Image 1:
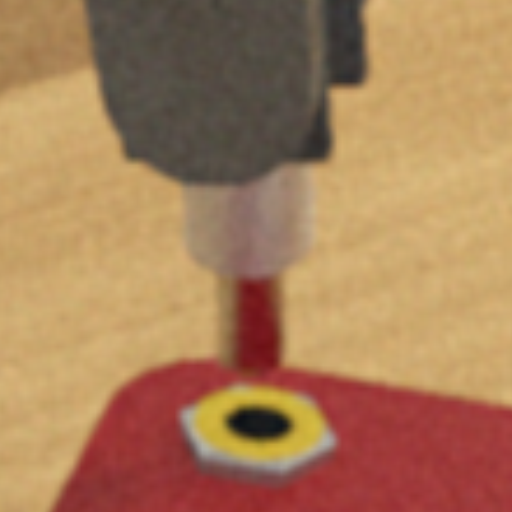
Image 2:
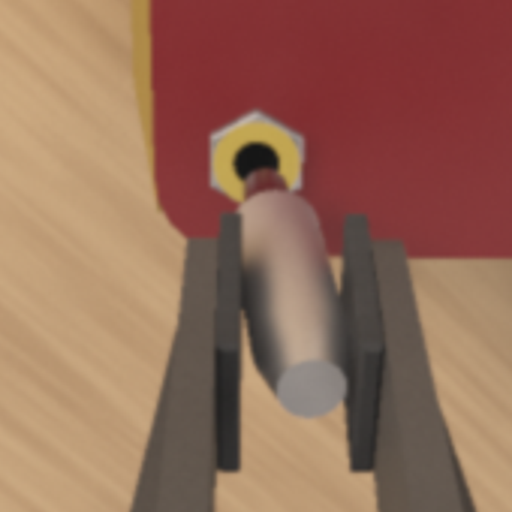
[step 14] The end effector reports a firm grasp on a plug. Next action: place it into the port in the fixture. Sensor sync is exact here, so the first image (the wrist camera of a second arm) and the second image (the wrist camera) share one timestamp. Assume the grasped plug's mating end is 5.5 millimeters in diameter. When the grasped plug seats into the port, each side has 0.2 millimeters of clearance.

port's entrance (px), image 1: (258, 423)
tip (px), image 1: (252, 362)
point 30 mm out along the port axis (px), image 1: (289, 74)
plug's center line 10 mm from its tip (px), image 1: (249, 252)
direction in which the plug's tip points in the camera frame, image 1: [0.05, 0.72, 0.69]
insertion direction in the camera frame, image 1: [-0.05, 0.76, 0.64]
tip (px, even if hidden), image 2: (264, 187)
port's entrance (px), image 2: (256, 163)
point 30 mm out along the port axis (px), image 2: (258, 265)
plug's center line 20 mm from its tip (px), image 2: (283, 270)
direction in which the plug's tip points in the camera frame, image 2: [-0.11, -0.53, 0.84]
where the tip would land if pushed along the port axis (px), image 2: (263, 169)
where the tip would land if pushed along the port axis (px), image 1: (247, 428)
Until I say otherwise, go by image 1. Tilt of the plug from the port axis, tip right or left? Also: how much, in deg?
5.3° right
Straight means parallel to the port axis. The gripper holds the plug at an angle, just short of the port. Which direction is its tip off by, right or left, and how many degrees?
Right, 5.3 degrees
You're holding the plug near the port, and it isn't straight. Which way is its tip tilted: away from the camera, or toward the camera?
away
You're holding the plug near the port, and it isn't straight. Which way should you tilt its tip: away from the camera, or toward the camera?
toward
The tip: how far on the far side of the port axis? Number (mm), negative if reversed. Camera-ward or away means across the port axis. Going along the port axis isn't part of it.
-0.8
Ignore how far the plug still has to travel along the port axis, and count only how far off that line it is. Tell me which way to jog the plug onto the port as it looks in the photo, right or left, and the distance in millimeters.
Right, 0.9 millimeters
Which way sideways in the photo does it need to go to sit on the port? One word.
right
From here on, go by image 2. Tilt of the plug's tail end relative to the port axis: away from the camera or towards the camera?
away
